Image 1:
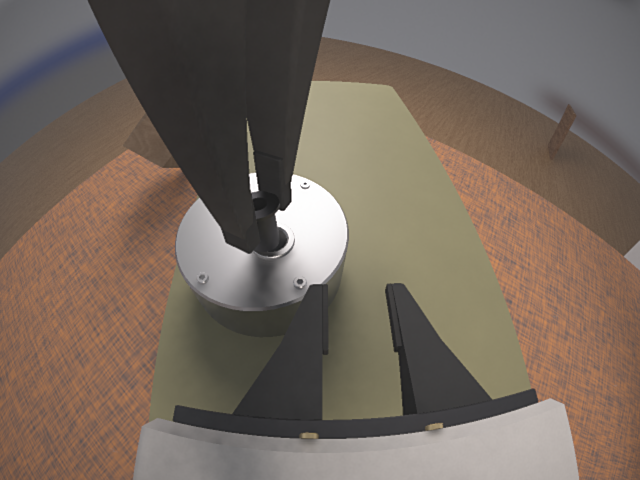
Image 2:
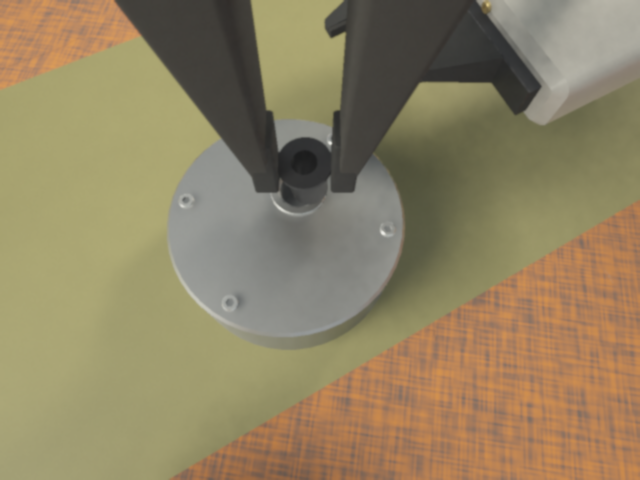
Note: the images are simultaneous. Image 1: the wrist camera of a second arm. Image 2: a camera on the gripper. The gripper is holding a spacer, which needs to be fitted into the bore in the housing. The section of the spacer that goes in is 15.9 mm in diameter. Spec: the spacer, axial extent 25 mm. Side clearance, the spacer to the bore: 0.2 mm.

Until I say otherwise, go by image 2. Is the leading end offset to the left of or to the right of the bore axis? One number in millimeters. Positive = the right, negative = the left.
+4.9
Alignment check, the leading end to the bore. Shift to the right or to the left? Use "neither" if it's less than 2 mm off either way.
Left
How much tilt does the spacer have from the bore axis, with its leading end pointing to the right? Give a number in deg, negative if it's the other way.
+4
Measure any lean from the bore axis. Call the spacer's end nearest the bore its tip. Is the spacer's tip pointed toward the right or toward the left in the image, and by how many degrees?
Toward the right, 4°
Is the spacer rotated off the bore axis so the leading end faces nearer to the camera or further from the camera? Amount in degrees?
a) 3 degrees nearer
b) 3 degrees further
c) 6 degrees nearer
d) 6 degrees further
d
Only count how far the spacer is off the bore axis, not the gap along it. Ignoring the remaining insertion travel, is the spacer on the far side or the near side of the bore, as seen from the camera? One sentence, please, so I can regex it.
It is on the near side.
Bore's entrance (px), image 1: (271, 238)
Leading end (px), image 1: (264, 241)
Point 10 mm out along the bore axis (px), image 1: (270, 226)
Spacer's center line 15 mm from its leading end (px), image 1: (260, 219)
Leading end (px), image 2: (309, 187)
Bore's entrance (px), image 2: (298, 188)
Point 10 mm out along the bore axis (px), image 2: (297, 177)
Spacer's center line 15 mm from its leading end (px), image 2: (306, 173)
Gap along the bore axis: 2.9 mm
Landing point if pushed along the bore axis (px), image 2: (309, 190)
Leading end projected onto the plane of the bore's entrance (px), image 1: (265, 244)
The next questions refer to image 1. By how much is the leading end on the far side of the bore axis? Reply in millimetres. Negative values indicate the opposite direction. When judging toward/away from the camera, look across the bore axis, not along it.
-3.3
